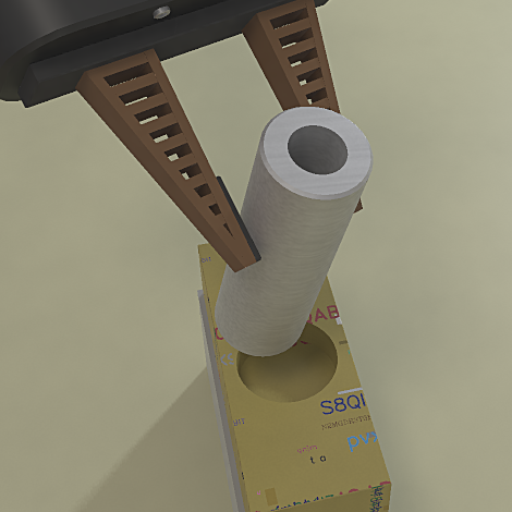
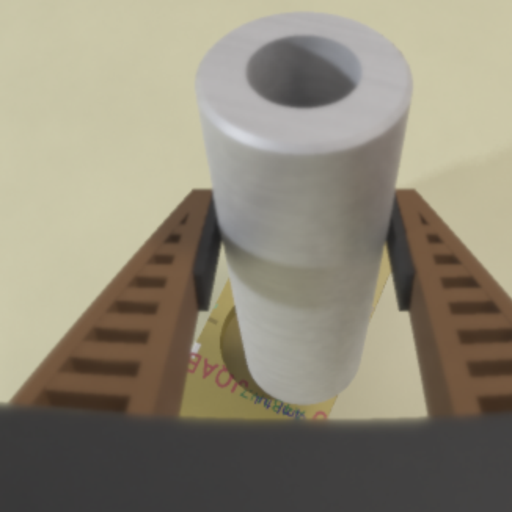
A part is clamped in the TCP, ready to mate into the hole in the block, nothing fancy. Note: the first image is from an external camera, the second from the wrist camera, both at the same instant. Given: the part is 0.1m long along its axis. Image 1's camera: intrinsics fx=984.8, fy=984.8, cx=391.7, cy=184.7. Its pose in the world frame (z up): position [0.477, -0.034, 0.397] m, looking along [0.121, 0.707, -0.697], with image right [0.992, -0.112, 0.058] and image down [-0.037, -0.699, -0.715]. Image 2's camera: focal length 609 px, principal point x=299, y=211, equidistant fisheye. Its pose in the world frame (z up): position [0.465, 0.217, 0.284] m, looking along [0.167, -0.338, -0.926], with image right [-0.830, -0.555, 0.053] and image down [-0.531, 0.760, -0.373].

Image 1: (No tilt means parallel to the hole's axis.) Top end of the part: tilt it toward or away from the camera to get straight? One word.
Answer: away
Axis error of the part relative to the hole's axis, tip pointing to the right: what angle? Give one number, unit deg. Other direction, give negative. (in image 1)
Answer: -11
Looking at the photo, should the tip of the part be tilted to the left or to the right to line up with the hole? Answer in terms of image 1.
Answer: To the right.
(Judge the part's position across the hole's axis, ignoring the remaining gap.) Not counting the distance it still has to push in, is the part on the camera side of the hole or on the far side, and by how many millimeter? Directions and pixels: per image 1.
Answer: On the far side, 1.9 mm.
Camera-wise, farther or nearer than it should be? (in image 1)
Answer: Farther
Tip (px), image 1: x=260, y=314
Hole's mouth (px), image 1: x=287, y=359
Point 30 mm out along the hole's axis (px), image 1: x=285, y=309
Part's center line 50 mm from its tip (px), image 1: x=285, y=242
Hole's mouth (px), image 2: x=278, y=342
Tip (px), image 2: x=303, y=350
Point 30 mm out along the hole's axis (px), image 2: x=280, y=324
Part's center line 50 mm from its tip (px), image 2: x=303, y=254
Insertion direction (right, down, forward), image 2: [-0.05, 0.37, 0.93]
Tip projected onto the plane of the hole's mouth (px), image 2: x=299, y=362
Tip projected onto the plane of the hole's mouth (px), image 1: x=262, y=356
